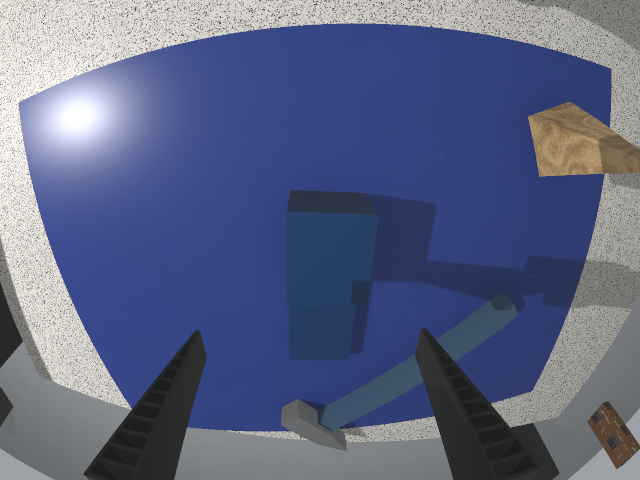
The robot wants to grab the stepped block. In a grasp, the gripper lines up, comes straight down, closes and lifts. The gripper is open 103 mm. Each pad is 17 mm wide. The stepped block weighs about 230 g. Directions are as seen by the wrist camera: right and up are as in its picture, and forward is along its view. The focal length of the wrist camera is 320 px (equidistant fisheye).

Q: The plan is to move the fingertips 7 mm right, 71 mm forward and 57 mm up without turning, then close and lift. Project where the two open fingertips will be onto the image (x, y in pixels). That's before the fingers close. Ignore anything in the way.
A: (248, 229) and (399, 228)

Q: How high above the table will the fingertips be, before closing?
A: 32 mm

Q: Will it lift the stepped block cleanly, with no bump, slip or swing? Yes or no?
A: Yes

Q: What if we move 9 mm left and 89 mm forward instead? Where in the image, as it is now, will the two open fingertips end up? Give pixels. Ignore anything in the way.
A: (232, 306) and (370, 306)

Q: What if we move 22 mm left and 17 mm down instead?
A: (166, 371) and (371, 376)

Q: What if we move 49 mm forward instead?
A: (230, 320) and (395, 318)

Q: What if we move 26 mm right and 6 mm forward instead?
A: (258, 344) and (461, 335)
